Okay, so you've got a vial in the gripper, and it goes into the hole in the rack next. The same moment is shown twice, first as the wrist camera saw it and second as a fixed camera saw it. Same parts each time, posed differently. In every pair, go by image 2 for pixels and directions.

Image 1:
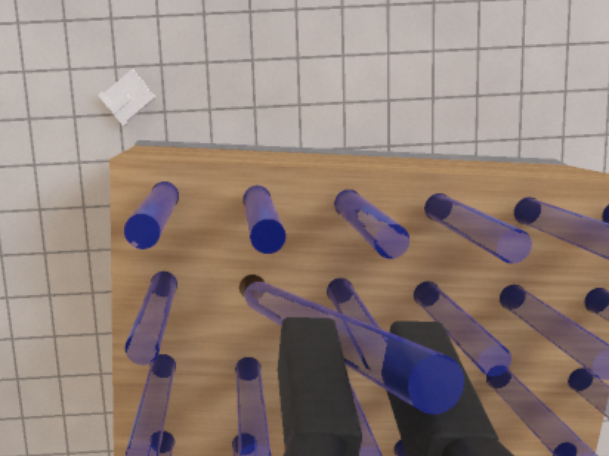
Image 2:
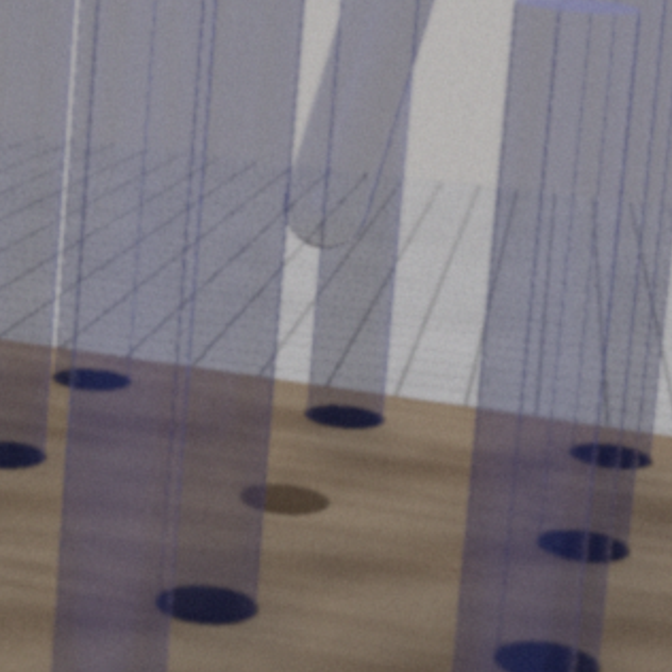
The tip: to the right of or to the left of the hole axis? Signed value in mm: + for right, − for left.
+0.8
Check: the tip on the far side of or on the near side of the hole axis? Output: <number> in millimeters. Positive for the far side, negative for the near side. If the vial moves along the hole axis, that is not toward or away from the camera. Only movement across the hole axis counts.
+4.7
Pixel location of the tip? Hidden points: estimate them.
(313, 245)
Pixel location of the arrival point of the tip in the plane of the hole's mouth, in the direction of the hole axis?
(294, 483)

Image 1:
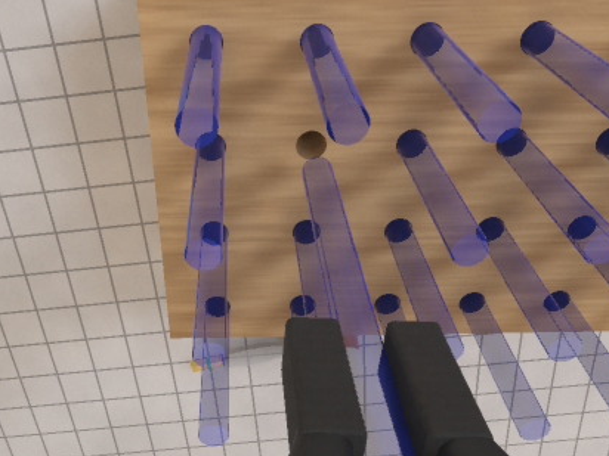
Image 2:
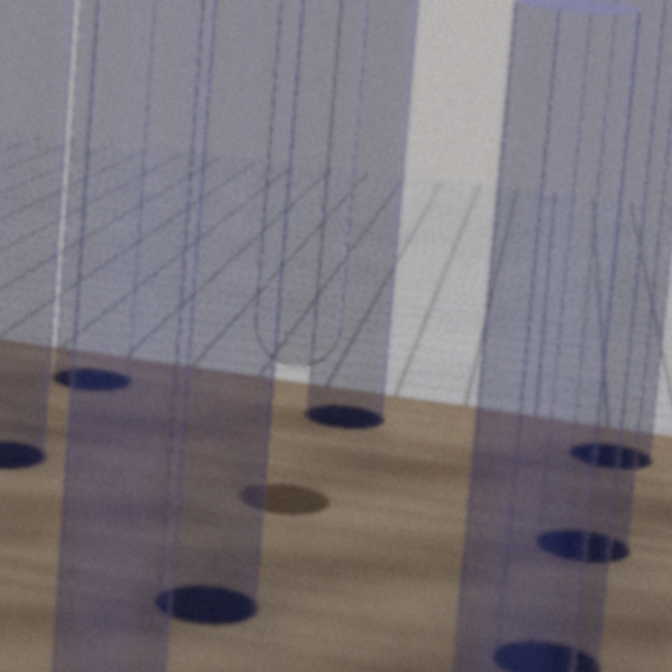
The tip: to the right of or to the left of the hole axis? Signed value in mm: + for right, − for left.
0.0
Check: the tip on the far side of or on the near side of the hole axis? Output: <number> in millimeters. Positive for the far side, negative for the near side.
-0.1
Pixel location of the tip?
(295, 364)
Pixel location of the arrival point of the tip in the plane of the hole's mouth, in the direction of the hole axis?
(284, 499)

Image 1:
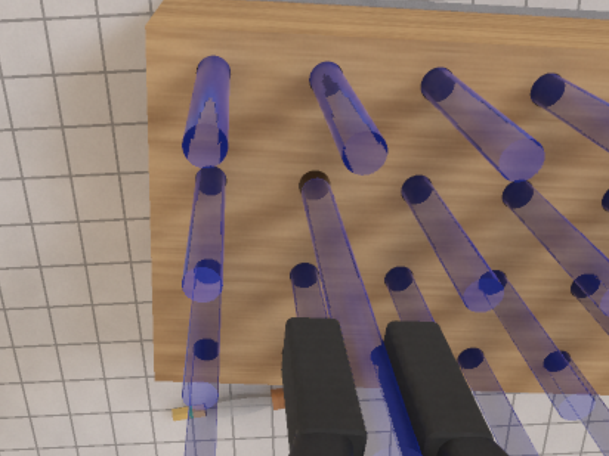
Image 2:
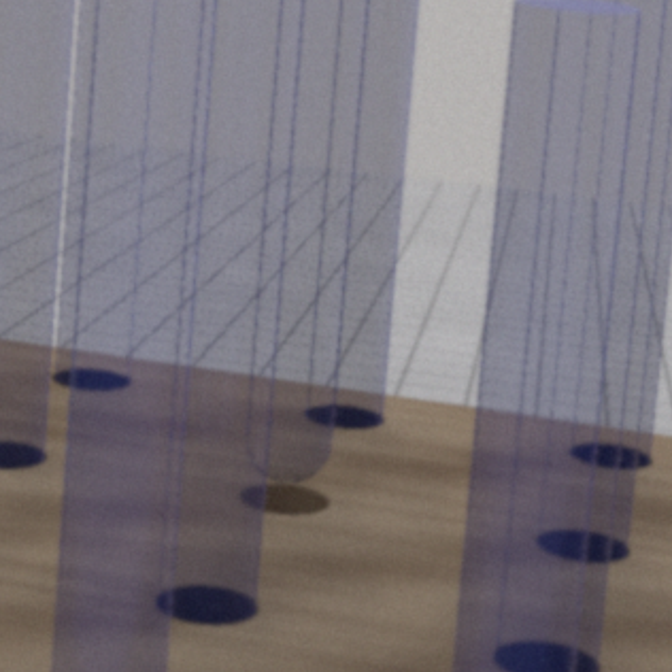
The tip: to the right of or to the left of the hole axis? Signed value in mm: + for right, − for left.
0.0
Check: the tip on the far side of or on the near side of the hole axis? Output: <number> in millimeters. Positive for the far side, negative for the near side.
0.0
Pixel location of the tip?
(285, 480)
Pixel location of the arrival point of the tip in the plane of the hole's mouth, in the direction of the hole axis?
(284, 499)

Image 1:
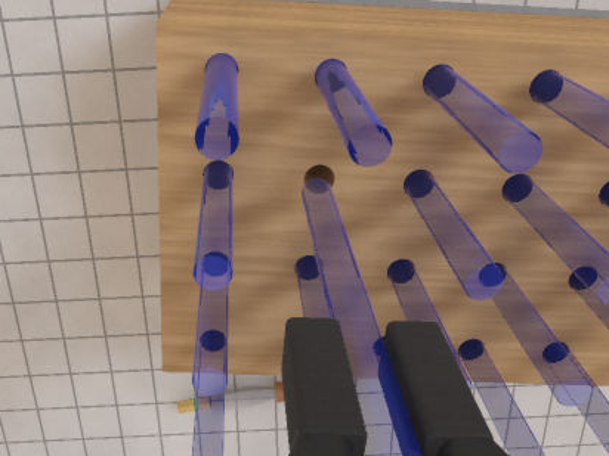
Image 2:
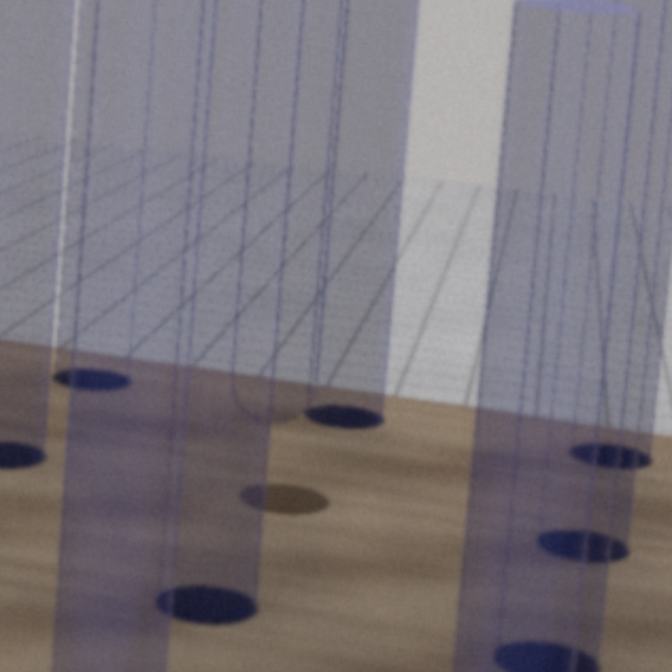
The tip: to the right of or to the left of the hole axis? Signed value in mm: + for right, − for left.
-1.8
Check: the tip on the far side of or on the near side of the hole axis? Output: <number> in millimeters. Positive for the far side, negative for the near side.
+0.7
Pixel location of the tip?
(270, 421)
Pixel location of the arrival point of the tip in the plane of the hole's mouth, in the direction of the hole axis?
(265, 495)

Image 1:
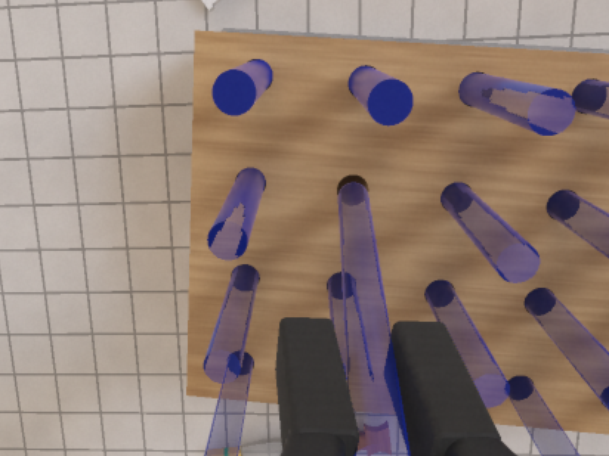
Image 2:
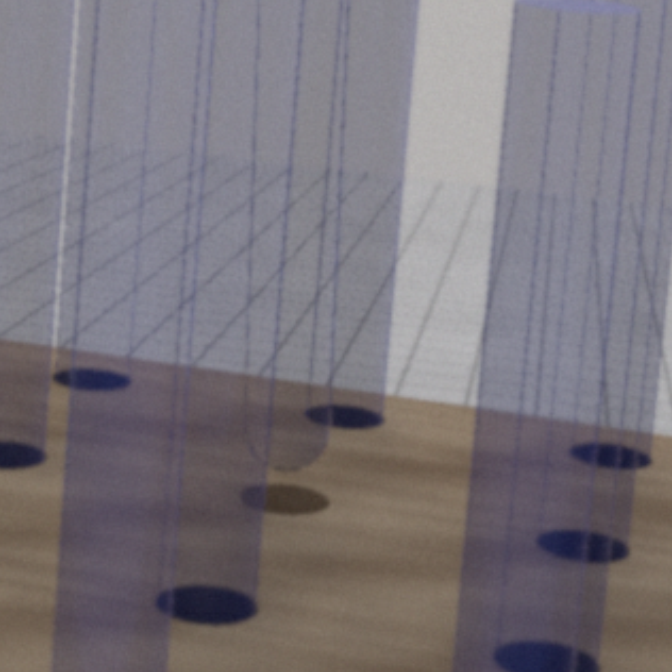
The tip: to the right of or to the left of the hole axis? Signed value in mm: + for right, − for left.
-0.2
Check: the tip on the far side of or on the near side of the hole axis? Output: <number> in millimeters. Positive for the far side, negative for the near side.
+0.2
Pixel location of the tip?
(285, 466)
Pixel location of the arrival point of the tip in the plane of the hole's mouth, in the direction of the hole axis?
(282, 498)

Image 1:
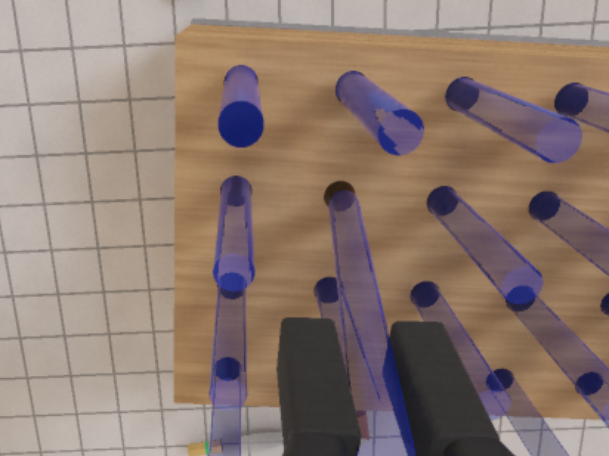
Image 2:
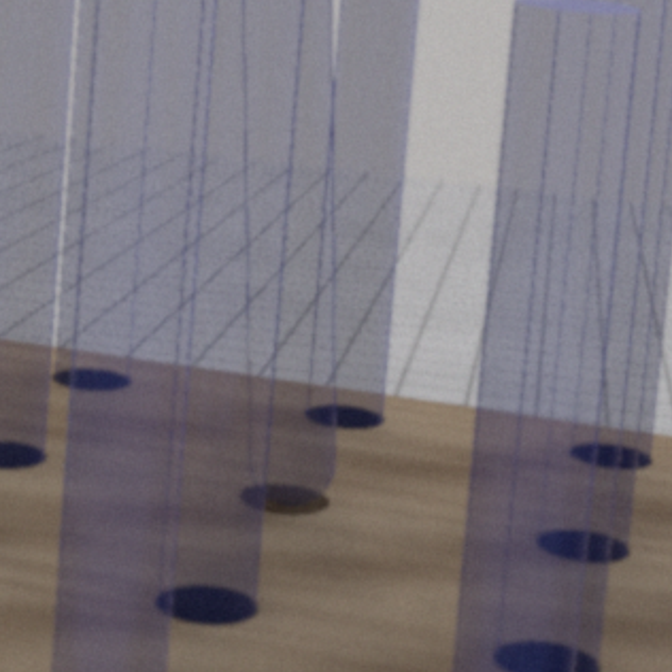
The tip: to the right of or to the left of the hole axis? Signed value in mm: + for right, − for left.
+0.8
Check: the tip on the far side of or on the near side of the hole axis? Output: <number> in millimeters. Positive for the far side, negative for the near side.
-1.3
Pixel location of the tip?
(292, 502)
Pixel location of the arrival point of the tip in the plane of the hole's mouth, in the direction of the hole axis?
(292, 504)
